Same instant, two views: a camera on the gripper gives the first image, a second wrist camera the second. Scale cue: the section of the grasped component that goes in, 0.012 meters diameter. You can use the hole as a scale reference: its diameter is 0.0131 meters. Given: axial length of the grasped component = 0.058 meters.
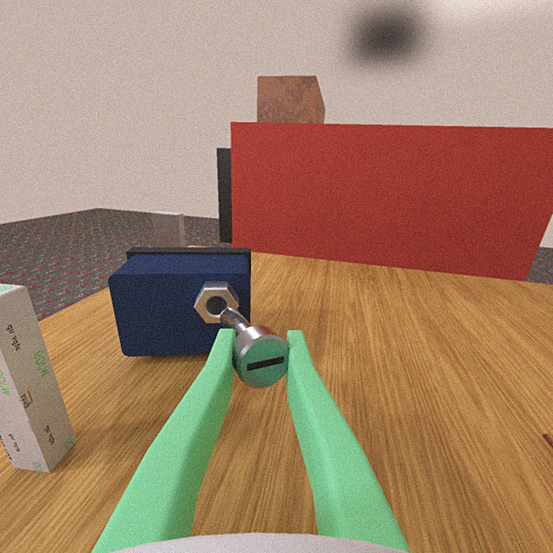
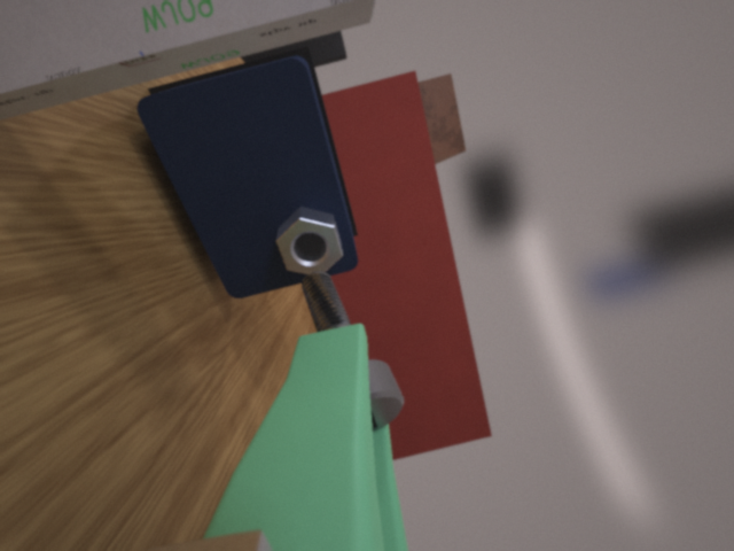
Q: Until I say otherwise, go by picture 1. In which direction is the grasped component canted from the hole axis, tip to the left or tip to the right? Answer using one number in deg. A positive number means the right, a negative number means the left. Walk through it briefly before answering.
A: Tip at (229, 316)
50 mm back along its center line: (258, 354)
If it were straight, that would be at (226, 378)
The difference has a component of 29.5 px to the right
At about 2.41 px/mm, that's 29.5 / 2.41 = 12.2 mm
Its rear end leans asin(12.2 / 50) = 14° that way, so its tip points to the left
Answer: -14
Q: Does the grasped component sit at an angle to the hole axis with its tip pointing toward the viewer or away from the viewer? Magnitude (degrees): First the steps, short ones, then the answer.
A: Tip at (229, 316)
50 mm back along its center line: (258, 354)
If it were straight, that would be at (226, 378)
The difference has a component of 20.9 px toward the viewer
At about 1.96 px/mm, that's 20.9 / 1.96 = 10.7 mm
Its rear end leans asin(10.7 / 50) = 12° that way, so its tip points away from the viewer
Answer: 12° away
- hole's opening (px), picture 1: (216, 306)
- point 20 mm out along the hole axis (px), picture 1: (214, 324)
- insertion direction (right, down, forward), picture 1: [-0.13, -0.38, 0.92]
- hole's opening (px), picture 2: (310, 249)
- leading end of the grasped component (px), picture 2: (316, 282)
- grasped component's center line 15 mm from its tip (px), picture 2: (326, 310)
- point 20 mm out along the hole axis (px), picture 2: (309, 274)
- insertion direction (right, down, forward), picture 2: [-0.11, -0.50, 0.86]
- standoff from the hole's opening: 12.6 mm
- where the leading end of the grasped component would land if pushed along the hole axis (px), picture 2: (316, 266)
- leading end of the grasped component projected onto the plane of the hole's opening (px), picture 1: (230, 306)
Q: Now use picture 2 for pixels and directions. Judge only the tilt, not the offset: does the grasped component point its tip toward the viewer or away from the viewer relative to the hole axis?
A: toward
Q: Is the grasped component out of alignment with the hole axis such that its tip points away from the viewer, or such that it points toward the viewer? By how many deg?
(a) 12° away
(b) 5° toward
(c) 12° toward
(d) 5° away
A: c
